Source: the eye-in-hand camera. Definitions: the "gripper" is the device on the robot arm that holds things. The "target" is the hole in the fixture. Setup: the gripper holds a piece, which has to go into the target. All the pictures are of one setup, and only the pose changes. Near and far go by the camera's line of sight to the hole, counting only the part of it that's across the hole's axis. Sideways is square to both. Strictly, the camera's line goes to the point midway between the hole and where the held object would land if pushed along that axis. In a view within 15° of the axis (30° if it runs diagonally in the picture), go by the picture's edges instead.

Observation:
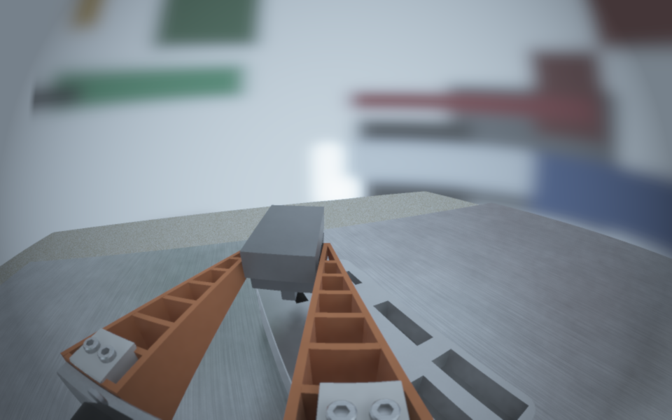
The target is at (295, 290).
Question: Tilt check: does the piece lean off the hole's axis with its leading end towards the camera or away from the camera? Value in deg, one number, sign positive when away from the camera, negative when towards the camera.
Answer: 9
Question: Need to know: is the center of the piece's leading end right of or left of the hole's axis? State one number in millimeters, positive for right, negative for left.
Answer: -1
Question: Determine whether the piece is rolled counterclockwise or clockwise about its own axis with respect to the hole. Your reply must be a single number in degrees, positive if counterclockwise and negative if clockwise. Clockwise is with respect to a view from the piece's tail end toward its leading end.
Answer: -27
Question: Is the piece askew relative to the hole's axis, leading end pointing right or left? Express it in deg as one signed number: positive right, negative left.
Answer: 0
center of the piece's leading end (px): (293, 284)
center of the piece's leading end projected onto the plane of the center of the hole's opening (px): (294, 302)
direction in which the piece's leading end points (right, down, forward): [-0.03, 0.92, 0.39]
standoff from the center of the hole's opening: 14 mm

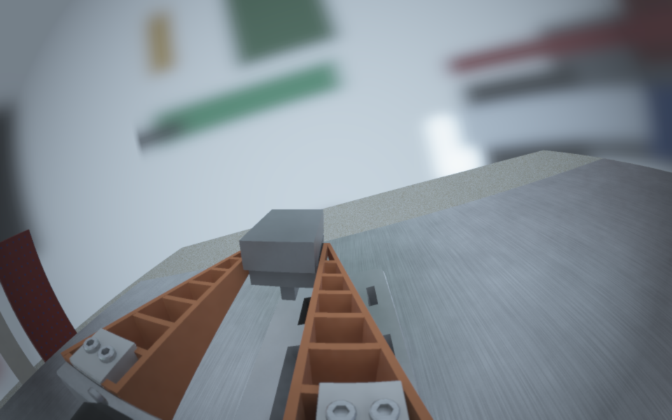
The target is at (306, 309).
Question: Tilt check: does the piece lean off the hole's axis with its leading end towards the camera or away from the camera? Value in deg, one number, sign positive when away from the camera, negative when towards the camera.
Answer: 6
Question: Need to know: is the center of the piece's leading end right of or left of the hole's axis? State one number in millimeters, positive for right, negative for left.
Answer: -2
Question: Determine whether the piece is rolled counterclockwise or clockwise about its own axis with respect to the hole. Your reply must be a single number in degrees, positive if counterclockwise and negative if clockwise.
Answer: 0
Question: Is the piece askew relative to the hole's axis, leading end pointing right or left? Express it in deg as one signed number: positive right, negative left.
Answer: -15
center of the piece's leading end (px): (293, 286)
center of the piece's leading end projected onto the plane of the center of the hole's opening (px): (306, 315)
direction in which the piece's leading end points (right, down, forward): [0.01, 0.97, 0.25]
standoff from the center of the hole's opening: 24 mm

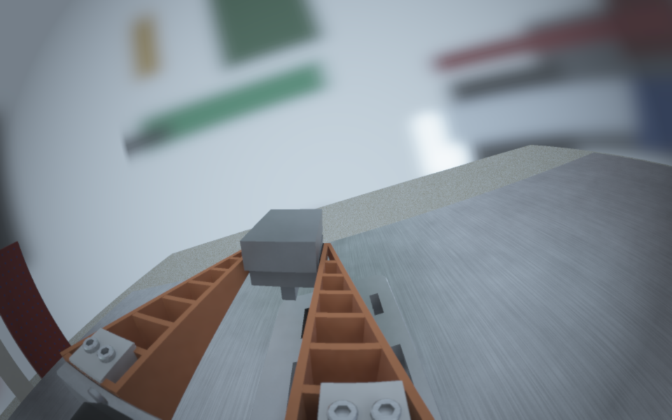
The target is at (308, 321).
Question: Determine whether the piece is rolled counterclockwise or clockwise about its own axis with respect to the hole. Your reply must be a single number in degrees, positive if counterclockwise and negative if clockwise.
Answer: -1
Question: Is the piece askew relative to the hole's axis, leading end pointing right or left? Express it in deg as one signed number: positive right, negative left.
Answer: -16
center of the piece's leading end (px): (293, 286)
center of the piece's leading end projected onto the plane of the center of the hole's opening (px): (308, 318)
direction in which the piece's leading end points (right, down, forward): [0.01, 0.97, 0.25]
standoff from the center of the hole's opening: 26 mm

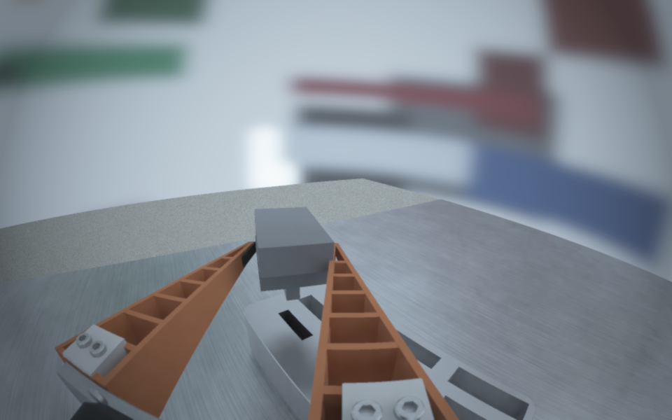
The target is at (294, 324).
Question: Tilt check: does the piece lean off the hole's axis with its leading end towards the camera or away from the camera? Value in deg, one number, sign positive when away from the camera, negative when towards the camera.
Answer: 0
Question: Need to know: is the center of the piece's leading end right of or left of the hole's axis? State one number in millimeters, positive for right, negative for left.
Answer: -3
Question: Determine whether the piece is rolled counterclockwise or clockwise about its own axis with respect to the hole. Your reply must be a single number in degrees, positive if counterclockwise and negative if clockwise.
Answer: -20
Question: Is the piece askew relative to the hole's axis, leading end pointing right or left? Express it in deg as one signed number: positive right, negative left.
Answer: 0
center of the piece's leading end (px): (288, 286)
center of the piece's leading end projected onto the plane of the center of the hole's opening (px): (290, 319)
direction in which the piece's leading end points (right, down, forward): [-0.06, 0.95, 0.29]
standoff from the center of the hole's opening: 28 mm

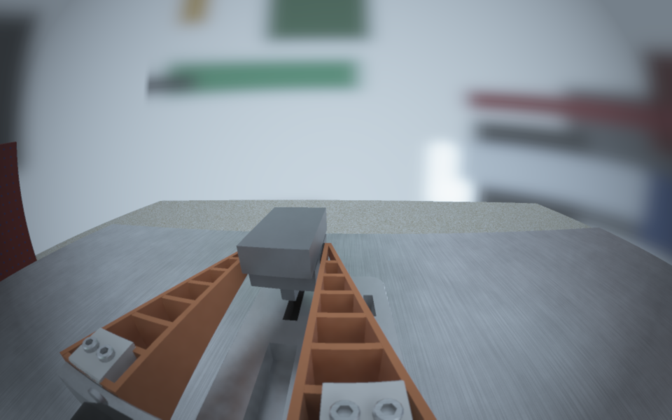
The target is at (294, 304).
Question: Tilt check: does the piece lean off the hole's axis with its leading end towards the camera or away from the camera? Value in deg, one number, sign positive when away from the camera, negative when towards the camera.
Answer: 4
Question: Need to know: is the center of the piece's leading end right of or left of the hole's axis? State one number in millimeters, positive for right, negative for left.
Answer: 1
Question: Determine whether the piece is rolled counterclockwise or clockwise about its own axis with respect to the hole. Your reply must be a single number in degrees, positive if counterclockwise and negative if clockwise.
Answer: -4
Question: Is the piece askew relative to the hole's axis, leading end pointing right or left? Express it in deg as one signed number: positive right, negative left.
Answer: 2
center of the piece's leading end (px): (294, 285)
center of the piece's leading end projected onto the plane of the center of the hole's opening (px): (295, 295)
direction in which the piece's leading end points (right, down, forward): [0.02, 0.95, 0.32]
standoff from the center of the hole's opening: 7 mm

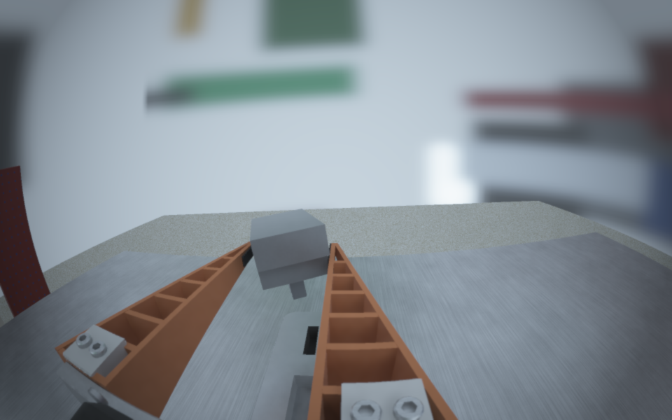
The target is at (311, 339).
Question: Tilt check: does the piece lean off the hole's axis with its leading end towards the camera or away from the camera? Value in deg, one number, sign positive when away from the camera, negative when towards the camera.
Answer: -4
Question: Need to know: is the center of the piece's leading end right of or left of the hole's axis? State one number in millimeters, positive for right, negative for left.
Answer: -5
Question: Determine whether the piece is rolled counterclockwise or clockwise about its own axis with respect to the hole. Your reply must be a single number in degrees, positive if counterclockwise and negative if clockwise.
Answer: 20
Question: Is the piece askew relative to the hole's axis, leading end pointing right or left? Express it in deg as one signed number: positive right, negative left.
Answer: 5
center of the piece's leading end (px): (295, 287)
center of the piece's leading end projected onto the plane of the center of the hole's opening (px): (304, 344)
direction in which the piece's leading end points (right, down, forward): [0.15, 0.97, 0.18]
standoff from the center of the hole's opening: 49 mm

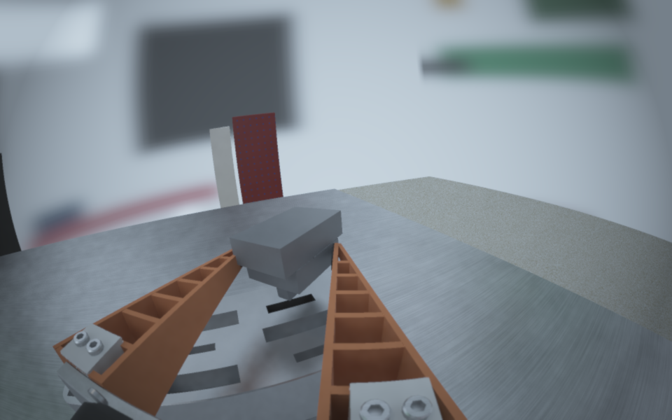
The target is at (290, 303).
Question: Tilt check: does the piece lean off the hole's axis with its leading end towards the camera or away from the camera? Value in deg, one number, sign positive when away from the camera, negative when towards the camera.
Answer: 0
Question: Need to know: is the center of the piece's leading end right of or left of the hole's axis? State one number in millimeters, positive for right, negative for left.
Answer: 7
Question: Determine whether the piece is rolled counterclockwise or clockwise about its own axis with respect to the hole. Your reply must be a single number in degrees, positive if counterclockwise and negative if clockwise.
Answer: 38
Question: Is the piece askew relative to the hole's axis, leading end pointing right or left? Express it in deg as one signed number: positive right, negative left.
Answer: 0
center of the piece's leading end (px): (298, 286)
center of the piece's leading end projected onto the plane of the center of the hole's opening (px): (301, 299)
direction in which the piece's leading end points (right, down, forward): [0.07, 0.96, 0.28]
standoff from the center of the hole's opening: 10 mm

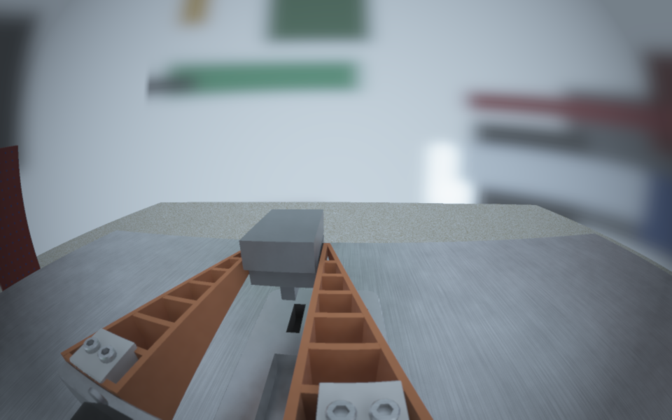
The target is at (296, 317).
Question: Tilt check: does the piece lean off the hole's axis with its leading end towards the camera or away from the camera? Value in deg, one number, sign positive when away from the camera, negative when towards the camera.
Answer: 0
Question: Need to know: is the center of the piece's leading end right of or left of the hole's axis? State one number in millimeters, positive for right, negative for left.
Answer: 0
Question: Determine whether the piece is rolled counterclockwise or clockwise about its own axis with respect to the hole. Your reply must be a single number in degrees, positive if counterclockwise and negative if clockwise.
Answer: 0
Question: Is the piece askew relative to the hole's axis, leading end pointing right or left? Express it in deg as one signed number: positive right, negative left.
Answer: 0
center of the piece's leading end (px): (293, 286)
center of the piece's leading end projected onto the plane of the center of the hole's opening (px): (296, 317)
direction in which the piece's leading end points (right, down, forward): [0.01, 0.97, 0.25]
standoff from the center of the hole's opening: 25 mm
